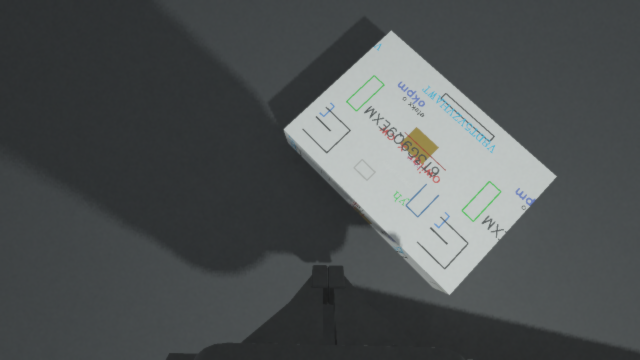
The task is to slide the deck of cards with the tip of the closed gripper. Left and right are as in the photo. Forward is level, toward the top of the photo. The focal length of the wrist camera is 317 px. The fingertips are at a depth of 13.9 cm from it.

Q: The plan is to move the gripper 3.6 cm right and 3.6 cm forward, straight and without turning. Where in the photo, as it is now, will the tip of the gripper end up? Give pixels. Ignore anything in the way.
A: (406, 192)

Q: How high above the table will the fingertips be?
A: 1.0 cm

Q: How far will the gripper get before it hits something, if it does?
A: About 2.4 cm

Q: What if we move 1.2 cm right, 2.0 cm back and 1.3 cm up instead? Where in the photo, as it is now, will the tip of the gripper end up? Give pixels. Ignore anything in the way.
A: (359, 329)

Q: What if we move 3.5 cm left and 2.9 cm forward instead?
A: (251, 208)

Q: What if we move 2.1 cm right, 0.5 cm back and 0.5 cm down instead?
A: (375, 283)
